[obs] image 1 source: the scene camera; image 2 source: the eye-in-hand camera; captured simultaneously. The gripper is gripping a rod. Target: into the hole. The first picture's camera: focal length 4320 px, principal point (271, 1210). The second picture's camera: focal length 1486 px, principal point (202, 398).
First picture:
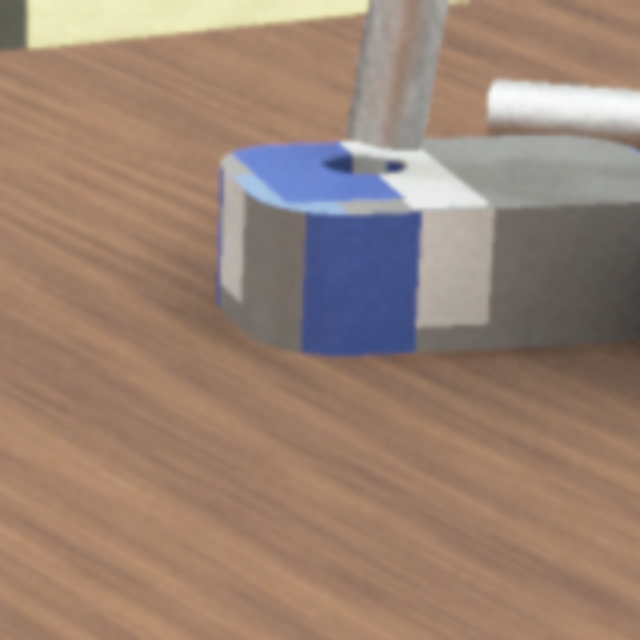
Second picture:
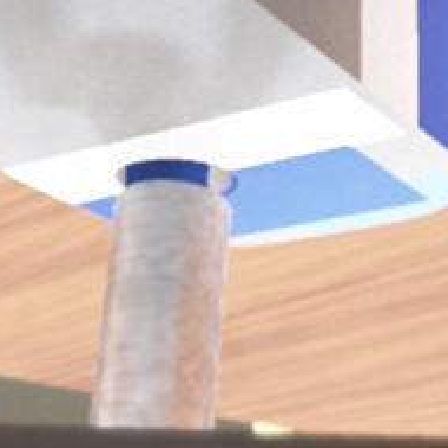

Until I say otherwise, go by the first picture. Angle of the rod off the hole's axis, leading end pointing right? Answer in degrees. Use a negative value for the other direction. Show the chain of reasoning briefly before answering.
Leading end at (383, 141)
10 mm back along its center line: (396, 68)
If it were straight, that would be at (386, 67)
The difference has a component of 9.5 px right
At about 7.35 px/mm, that's 9.5 / 7.35 = 1.3 mm
Its rear end leans asin(1.3 / 10) = 7° that way, so its leading end points left
Final answer: -7
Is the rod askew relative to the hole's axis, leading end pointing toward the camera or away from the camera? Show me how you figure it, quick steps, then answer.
Leading end at (383, 141)
10 mm back along its center line: (396, 68)
If it were straight, that would be at (386, 67)
The difference has a component of 0.6 px away from the camera
At about 1.7 px/mm, that's 0.6 / 1.7 = 0.4 mm
Its rear end leans asin(0.4 / 10) = 2° that way, so its leading end points toward the camera
Final answer: toward
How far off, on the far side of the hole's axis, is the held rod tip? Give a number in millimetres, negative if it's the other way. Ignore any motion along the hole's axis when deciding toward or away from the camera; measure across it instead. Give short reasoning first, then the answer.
The first picture: leading end at (383, 141), hole at (364, 164)
The second picture: leading end at (173, 207), hole at (174, 181)
Let g be the gap along the axis, d the offset away from the first picture's camera, and s the offset to the right in the first picture
s ≈ 2.4 mm
In the first picture it looks 3.2 mm out along the axis: 0.97 g + 0.24 d = 3.2
In the second picture it looks 0.0 mm across the axis (right is positive): -0.96 d - 0.29 s = 0.0
Solving: g = 3.5 mm, d = -0.7 mm
Final answer: -0.7
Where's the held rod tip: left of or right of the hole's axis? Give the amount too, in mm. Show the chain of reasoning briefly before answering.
Leading end at (383, 141), hole at (364, 164)
Gap along the axis ≈ 3.4 mm
Pushed straight in, it lands at (382, 166)
Its miss has a component of 17.5 px right
Scale that way ≈ 7.27 px/mm
Offset = 17.5 / 7.27 = 2.4 mm
Final answer: 2.4 mm right
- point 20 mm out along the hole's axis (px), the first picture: (371, 16)
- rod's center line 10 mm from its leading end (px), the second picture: (163, 309)
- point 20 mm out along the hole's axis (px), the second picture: (168, 391)
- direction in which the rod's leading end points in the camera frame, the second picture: [0.09, -0.94, 0.32]
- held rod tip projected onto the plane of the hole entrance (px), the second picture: (174, 171)
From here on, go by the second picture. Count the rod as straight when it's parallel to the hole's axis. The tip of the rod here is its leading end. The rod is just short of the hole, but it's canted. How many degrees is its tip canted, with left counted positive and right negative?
-4°
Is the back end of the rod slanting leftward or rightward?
It slants leftward.
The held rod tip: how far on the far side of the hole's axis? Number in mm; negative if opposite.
-2.5
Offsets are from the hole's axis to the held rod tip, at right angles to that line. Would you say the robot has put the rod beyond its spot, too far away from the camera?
No
